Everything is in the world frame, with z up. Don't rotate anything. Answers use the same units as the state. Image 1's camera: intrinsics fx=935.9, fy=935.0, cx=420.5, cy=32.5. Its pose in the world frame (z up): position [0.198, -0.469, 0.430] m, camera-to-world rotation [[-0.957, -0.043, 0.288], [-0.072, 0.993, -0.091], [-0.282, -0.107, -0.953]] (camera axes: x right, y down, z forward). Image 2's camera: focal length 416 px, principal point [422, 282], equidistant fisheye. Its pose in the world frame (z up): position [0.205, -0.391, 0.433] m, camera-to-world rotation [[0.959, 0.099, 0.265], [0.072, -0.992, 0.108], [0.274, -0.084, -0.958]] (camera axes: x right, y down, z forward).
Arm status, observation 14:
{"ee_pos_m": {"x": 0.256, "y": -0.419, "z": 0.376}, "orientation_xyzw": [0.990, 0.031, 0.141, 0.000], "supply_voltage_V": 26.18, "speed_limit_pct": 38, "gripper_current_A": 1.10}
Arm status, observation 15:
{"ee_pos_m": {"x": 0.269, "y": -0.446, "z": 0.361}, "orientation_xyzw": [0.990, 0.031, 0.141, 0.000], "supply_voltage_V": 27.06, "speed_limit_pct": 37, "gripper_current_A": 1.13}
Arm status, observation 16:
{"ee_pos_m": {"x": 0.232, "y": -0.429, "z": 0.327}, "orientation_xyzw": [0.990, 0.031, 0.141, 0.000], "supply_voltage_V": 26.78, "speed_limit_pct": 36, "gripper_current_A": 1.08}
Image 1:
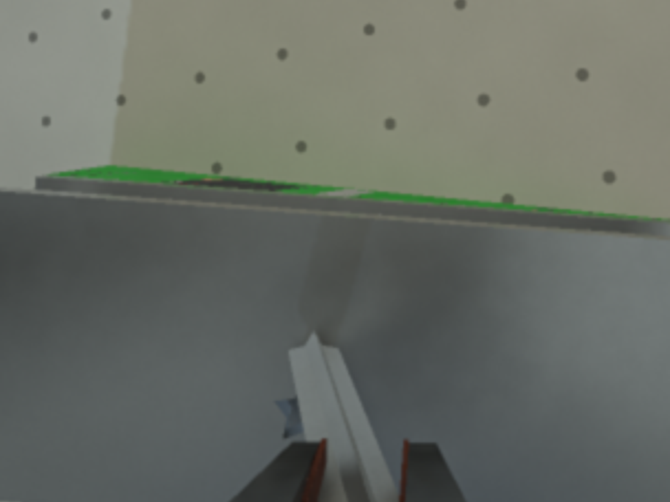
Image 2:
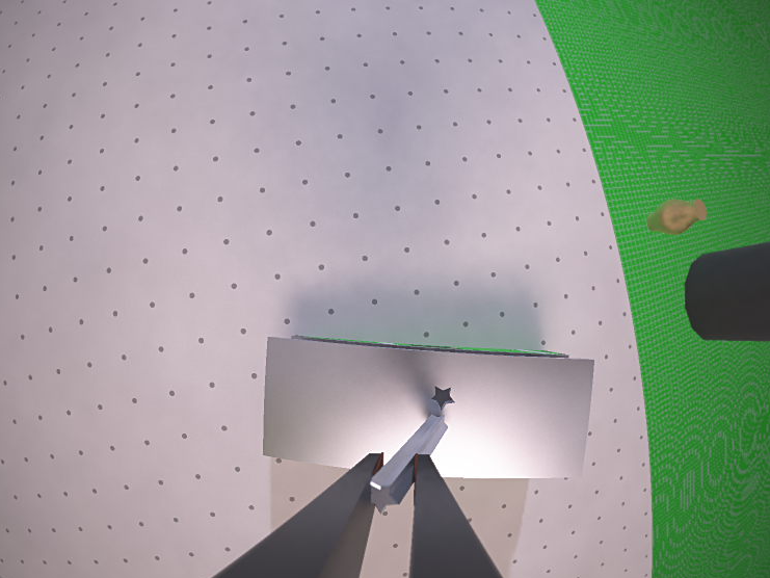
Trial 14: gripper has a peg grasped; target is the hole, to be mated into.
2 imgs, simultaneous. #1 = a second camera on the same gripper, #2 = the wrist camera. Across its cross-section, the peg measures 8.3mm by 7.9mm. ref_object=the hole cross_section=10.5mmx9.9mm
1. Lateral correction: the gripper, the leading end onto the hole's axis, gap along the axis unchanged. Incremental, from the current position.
{"x": 0.001, "y": 0.010, "z": 0.000}
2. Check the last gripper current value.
1.08 A
